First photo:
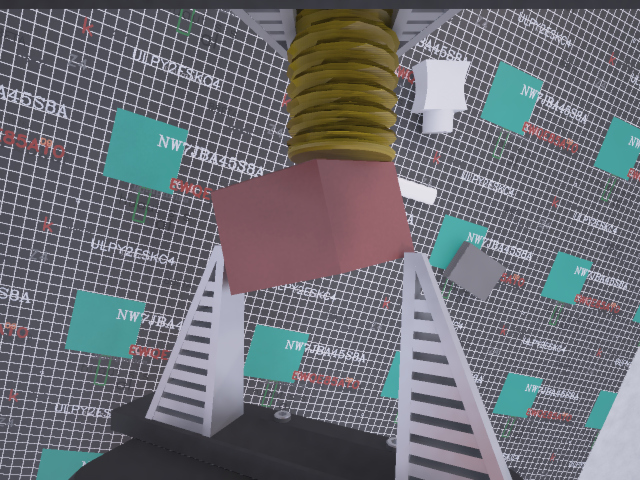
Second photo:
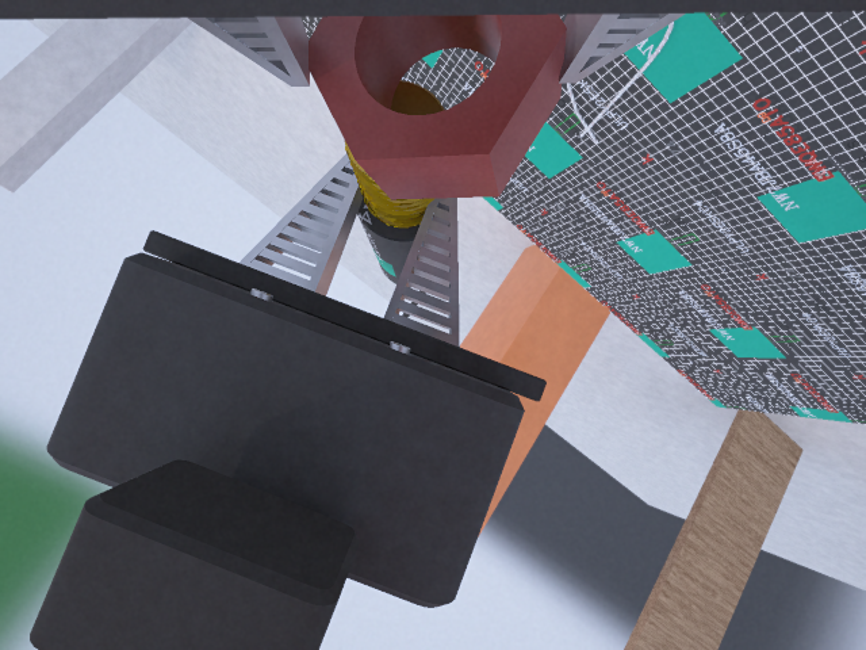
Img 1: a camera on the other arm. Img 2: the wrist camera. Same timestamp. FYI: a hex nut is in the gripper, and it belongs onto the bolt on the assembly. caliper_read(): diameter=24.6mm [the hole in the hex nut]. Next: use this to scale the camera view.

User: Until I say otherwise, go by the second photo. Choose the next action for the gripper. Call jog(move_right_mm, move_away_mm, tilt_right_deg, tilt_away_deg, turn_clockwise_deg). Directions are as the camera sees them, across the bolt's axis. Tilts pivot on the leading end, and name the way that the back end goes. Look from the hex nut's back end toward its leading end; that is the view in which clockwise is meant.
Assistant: jog(-10.8, -2.5, 14, 0, 0)
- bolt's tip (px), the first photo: (340, 160)
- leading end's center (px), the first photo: (300, 188)
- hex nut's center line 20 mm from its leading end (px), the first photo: (317, 272)
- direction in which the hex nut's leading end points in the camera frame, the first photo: [-0.21, -0.98, 0.05]
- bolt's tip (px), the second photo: (396, 129)
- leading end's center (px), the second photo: (448, 106)
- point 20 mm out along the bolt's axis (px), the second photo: (390, 75)
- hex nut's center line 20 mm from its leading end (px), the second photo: (426, 43)
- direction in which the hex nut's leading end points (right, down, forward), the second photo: [0.21, 0.07, 0.97]
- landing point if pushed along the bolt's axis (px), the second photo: (446, 119)
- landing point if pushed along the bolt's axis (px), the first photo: (300, 165)
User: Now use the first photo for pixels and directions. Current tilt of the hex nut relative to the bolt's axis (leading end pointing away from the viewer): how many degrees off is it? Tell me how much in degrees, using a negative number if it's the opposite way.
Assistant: 5
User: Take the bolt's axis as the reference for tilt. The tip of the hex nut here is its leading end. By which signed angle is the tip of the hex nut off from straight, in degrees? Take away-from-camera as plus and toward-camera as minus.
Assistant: +5°
